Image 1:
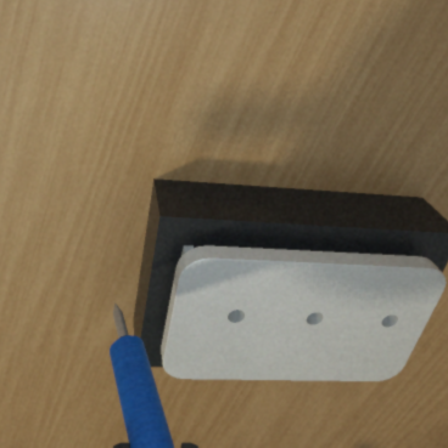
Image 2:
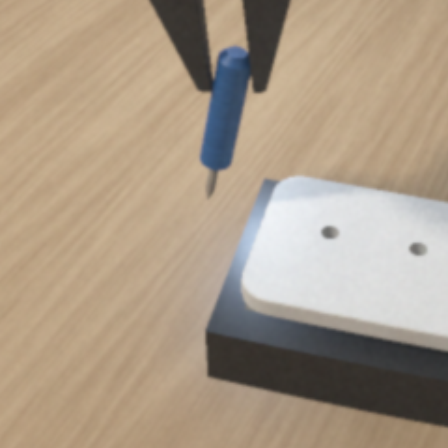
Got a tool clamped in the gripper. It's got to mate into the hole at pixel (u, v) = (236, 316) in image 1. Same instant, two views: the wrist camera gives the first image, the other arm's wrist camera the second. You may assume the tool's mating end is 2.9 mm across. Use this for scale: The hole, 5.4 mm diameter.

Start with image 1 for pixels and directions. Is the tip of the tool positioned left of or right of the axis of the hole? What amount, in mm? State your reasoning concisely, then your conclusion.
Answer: Tip at x=115, y=303, hole at x=236, y=316
Gap along the axis ≈ 0.2 mm
Pushed straight in, it lands at x=115, y=302
Its miss has a component of 117.2 px left
Scale that way ≈ 3.37 px/mm
Offset = 117.2 / 3.37 = 34.8 mm
Final answer: Left, 34.8 mm
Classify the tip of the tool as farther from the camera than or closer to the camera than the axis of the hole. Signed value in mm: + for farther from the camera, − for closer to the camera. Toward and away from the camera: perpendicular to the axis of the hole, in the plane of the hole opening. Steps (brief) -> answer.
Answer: Image 1: tip at x=115, y=303, hole at x=236, y=316
Image 2: tip at x=207, y=199, hole at x=330, y=232
Let g be the gap along the axis, d the offset away from image 1's camera, and s the offset to the right in image 1
s ≈ -34.8 mm
In image 1 it looks -12.5 mm out along the axis: 0.74 g + 0.66 d + 0.1 s = -12.5
In image 2 it looks 6.2 mm out along the axis: 0.7 g - 0.7 d + 0.1 s = 6.2
Solving: g = 0.1 mm, d = -13.8 mm
Final answer: -13.8
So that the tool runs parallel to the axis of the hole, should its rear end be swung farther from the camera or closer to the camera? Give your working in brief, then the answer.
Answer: If it were straight, the tool would be seen about 44° from end-on
It's seen about 46° from end-on
Its rear end leans 46 - 44 = 2° farther from the camera, so its tip points closer to the camera
Final answer: Closer
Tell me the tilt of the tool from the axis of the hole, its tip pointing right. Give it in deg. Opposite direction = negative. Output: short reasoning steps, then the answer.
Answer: Tip at x=115, y=303
30 mm back along its center line: x=138, y=394
If it were straight, that would be at x=116, y=396
The difference has a component of 21.5 px right
At about 4.25 px/mm, that's 21.5 / 4.25 = 5.1 mm
Its rear end leans asin(5.1 / 30) = 10° that way, so its tip points left
Final answer: -10
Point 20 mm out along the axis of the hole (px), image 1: x=253, y=372
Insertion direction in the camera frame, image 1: [-0.09, -0.46, 0.88]
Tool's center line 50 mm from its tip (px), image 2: x=234, y=63
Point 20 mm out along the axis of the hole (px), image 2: x=335, y=179
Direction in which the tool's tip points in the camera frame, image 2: [-0.15, 0.70, 0.70]
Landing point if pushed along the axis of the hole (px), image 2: x=207, y=199
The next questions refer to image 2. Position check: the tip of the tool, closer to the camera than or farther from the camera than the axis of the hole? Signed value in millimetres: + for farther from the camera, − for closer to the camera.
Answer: 12.3
